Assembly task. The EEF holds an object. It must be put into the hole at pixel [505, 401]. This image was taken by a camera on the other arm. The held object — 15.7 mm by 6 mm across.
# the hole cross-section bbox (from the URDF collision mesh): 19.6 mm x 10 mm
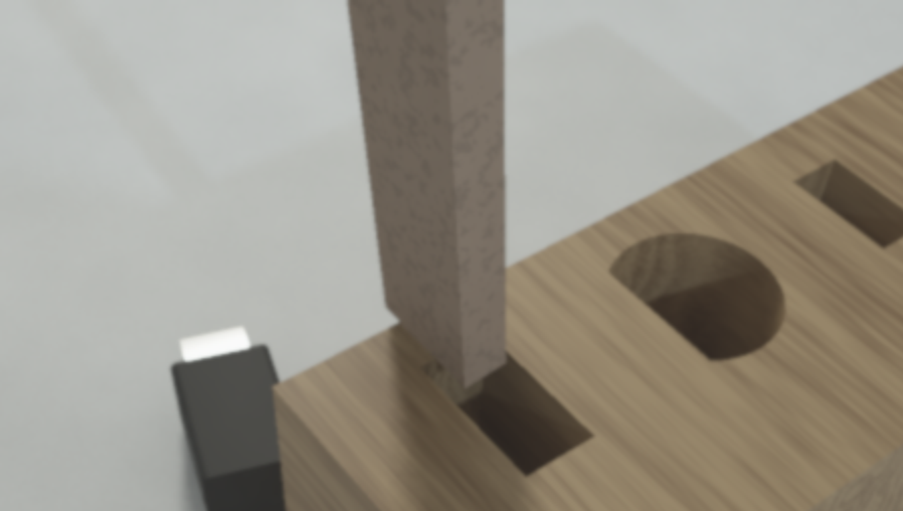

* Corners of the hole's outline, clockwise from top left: [419, 367], [487, 331], [595, 436], [526, 477]
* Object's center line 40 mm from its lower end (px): [425, 53]
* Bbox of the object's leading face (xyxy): [385, 285, 506, 390]
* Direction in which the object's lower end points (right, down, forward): [0.03, 0.55, 0.84]
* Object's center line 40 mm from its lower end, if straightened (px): [460, 36]
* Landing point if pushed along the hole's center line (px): [444, 339]
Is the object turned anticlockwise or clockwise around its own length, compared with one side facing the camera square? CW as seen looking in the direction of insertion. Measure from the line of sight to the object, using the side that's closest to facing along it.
Anticlockwise
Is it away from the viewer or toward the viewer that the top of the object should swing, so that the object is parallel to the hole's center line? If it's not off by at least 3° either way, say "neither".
Away
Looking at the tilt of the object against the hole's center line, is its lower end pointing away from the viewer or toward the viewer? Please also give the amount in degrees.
Away, 4°
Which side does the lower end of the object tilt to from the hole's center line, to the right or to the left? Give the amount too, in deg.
Right, 4°
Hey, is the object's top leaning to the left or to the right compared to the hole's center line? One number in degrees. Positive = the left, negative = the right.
4
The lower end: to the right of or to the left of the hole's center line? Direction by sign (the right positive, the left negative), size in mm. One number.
-7.7
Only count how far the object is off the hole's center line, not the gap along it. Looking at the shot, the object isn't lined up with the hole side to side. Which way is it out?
Left
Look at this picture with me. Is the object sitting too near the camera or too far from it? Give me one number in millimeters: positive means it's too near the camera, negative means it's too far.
-8.9 mm
